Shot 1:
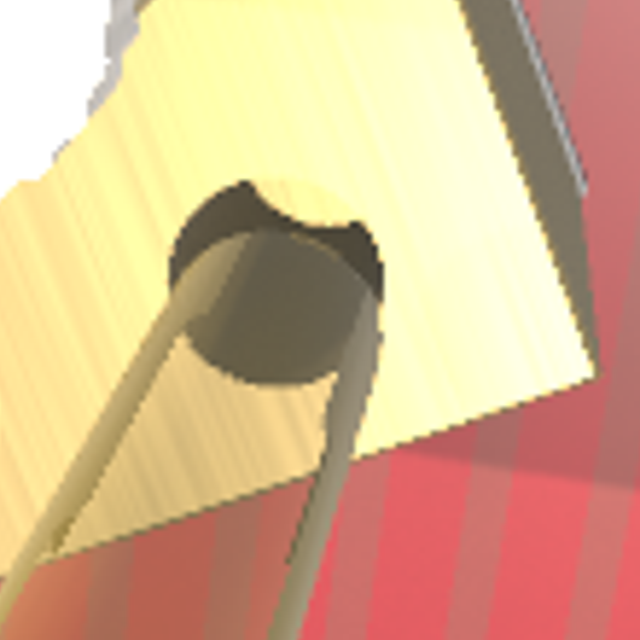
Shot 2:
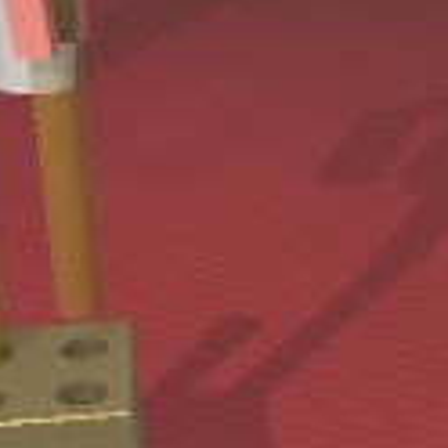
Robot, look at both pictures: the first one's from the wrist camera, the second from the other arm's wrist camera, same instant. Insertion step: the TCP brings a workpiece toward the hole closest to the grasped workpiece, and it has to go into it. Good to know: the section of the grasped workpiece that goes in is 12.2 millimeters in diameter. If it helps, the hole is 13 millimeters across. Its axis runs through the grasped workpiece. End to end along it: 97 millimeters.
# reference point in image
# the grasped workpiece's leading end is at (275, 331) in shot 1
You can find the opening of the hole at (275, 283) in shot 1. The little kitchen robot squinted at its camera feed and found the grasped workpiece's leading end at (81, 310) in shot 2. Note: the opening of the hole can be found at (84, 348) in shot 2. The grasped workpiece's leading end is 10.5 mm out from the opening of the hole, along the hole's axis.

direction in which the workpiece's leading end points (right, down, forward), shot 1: [0.08, -0.24, 0.97]
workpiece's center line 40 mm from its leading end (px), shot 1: (145, 631)
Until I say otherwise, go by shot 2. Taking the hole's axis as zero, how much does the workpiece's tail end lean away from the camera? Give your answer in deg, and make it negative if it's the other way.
-3.5
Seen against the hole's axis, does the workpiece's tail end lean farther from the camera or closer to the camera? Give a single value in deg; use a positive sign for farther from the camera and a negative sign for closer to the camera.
-3.5
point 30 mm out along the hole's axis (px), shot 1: (220, 436)
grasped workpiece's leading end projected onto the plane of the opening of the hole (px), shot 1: (291, 284)
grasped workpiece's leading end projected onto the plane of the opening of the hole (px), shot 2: (86, 346)
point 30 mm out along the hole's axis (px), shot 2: (70, 240)
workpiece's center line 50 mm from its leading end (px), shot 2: (61, 121)
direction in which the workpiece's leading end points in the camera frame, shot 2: [0.03, 0.80, 0.60]
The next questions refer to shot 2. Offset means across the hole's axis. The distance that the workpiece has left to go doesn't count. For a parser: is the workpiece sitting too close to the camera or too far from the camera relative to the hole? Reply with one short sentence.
It is too far from the camera.
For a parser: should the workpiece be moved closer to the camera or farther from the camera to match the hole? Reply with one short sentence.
It should be moved closer to the camera.
